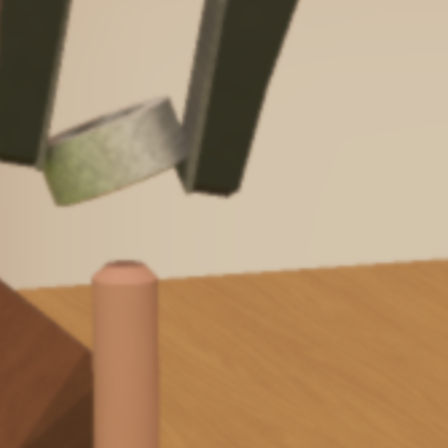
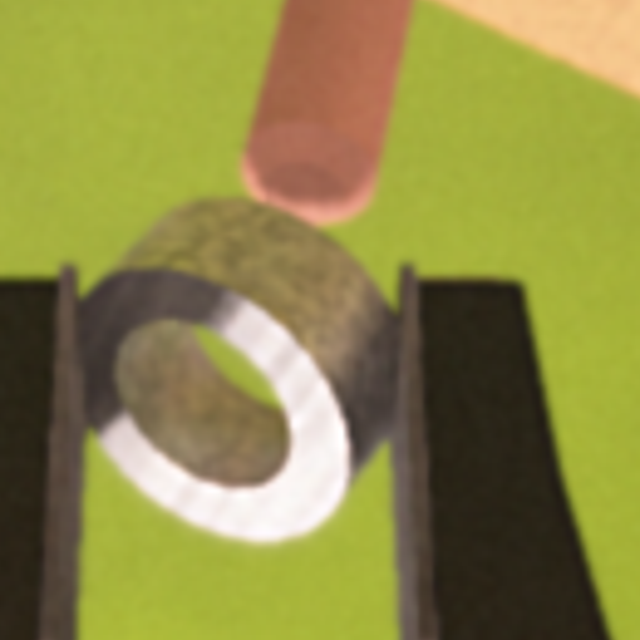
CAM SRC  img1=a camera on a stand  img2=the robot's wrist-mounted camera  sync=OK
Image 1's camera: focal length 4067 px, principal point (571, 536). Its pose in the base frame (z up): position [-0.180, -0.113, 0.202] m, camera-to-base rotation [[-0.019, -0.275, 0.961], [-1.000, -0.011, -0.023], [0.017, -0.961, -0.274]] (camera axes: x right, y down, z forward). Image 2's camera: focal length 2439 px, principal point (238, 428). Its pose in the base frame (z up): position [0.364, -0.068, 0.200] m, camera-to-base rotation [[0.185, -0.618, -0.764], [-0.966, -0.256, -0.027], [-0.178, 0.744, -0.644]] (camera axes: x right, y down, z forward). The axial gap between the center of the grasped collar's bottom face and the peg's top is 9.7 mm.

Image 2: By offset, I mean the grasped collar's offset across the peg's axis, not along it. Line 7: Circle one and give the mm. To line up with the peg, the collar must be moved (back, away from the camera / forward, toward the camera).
Forward, toward the camera, 0.6 mm
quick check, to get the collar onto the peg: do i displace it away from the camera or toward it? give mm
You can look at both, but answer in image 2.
toward the camera, 0.6 mm
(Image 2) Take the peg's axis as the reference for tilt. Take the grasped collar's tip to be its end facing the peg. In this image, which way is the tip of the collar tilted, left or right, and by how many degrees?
Right, 20.9 degrees
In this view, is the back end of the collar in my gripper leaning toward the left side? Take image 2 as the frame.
Yes
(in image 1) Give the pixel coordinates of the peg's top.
(124, 264)
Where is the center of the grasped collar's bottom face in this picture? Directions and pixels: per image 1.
(124, 180)
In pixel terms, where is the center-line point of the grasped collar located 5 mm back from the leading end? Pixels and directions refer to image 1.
(107, 139)
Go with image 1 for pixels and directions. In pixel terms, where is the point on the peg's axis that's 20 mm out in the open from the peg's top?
(122, 89)
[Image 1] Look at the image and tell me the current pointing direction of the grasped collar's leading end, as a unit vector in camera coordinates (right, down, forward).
[0.34, 0.91, 0.22]
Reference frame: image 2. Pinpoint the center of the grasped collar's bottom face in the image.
(273, 329)
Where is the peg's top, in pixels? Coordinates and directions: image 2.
(304, 192)
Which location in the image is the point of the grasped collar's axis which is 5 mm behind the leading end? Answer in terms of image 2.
(224, 383)
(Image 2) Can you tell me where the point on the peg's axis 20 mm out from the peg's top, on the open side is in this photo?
(237, 472)
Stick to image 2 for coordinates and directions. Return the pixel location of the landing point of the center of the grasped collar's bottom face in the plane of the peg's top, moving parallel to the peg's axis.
(303, 200)
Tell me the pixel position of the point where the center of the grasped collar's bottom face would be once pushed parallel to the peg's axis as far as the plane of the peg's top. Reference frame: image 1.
(125, 265)
